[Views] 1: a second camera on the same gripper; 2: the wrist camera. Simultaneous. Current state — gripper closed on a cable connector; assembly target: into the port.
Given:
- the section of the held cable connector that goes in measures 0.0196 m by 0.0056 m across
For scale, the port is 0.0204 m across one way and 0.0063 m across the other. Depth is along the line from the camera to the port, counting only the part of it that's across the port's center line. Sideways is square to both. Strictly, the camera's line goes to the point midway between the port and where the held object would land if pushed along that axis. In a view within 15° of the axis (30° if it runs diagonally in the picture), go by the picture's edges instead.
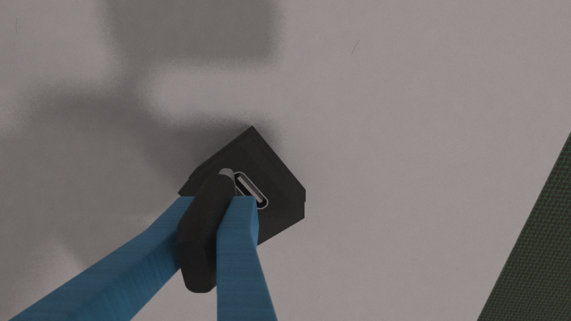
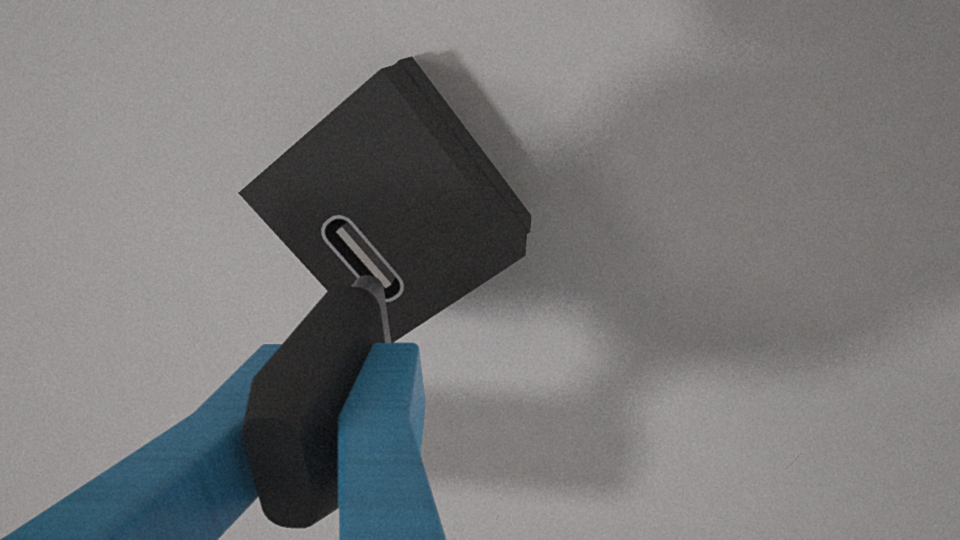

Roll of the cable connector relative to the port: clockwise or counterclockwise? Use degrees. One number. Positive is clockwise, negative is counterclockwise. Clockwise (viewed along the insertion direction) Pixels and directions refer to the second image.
34
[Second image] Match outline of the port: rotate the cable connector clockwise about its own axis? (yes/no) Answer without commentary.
no
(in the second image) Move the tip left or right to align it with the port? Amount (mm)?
left, 5.4 mm
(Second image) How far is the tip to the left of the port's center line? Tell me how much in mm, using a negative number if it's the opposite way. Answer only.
-5.4
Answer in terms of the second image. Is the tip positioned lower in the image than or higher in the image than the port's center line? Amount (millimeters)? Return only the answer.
lower, 7.4 mm
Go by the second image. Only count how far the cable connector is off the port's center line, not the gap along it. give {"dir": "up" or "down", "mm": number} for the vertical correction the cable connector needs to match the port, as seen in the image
{"dir": "up", "mm": 7.4}
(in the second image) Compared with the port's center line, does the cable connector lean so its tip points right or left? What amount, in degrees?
right, 1 degree
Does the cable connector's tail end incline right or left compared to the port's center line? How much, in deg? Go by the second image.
left, 1 degree
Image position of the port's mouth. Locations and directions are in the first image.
[249, 190]
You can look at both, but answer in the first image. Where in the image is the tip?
[229, 190]
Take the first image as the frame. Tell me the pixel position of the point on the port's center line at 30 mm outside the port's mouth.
[234, 233]
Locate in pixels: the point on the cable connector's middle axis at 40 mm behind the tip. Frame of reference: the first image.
[196, 265]
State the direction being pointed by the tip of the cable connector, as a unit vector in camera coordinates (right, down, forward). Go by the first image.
[0.04, -0.41, 0.91]
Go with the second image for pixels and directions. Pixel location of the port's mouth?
[363, 259]
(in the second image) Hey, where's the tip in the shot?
[374, 321]
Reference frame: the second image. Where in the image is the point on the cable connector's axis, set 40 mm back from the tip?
[284, 469]
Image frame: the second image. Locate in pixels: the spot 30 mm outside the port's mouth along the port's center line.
[309, 330]
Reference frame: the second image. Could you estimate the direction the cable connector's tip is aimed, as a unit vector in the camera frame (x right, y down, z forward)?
[0.12, -0.39, 0.91]
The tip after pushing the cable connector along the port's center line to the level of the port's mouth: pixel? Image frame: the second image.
[390, 293]
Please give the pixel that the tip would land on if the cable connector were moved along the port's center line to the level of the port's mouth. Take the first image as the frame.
[236, 175]
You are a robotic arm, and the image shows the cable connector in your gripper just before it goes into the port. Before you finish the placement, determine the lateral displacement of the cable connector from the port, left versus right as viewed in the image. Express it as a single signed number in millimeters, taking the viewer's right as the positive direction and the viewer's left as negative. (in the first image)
-7.9 mm
